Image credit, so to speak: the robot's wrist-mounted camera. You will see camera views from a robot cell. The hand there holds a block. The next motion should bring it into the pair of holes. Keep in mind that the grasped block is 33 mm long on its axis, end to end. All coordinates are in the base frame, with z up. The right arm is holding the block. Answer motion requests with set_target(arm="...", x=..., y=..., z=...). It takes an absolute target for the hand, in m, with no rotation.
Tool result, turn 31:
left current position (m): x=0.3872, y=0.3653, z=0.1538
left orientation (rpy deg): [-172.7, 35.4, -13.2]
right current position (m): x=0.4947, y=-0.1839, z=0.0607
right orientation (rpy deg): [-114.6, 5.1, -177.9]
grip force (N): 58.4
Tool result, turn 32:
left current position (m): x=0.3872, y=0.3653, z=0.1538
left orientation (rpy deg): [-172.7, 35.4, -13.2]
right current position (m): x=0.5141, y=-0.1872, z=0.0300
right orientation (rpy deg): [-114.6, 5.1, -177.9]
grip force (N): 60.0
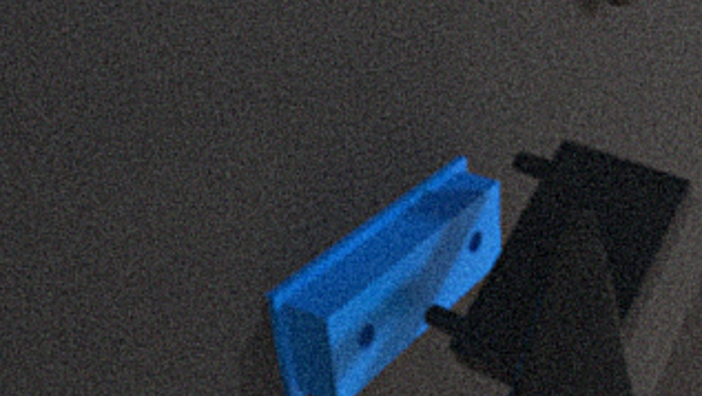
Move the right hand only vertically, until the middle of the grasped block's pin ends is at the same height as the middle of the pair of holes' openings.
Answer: set_target(arm="right", x=0.5141, y=-0.1872, z=0.0272)
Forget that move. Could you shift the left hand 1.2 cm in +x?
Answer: set_target(arm="left", x=0.3992, y=0.3653, z=0.1538)
